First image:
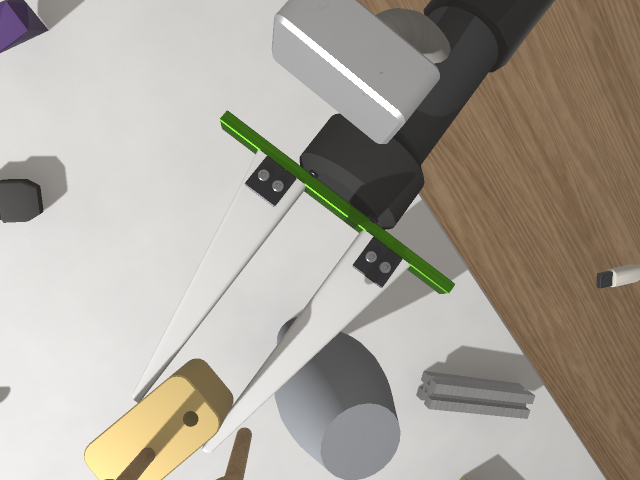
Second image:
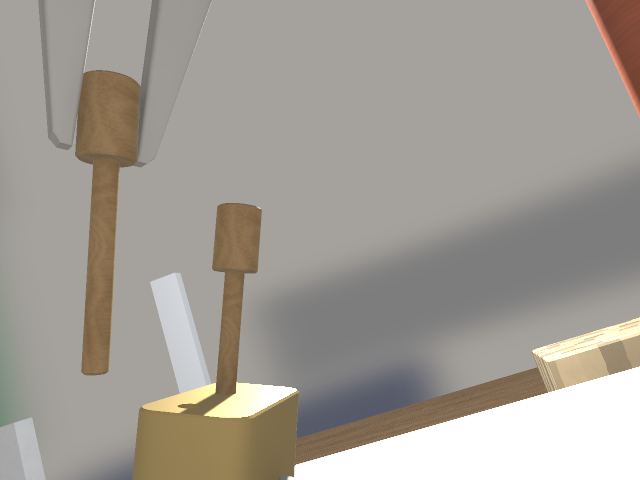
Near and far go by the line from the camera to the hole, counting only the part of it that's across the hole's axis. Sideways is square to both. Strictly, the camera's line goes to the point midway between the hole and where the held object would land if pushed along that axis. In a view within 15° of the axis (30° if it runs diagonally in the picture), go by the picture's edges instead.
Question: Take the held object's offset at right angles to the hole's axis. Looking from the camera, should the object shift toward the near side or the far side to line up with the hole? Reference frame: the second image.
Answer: Far side
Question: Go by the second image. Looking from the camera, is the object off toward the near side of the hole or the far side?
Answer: Near side
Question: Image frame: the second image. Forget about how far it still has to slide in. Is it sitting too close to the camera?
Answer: Yes
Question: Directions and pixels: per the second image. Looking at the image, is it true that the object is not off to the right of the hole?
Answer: Yes
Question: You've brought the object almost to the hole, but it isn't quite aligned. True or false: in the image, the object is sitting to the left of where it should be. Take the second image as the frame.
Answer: True
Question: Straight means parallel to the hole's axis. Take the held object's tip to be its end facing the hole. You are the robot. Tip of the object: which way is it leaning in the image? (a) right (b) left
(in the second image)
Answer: a
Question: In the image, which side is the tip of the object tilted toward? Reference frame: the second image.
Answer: Right
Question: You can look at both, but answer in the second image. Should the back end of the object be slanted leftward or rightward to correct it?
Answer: It should be slanted rightward.
